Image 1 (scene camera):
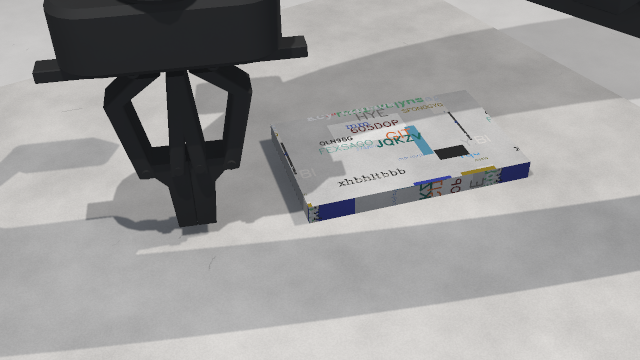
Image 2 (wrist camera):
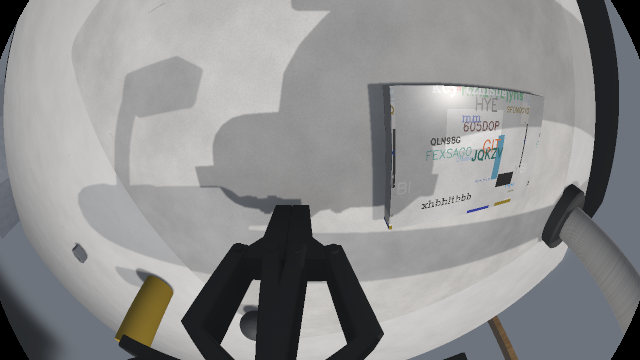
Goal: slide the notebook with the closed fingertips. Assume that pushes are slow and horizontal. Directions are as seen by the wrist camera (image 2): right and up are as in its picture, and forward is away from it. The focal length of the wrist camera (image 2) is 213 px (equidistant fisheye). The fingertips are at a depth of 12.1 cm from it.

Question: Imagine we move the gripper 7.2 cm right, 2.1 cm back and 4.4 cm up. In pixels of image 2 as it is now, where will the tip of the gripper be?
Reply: (428, 135)

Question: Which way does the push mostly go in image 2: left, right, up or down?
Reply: right

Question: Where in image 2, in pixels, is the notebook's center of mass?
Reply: (479, 153)

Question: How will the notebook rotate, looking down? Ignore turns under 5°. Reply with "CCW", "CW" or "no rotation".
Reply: CW
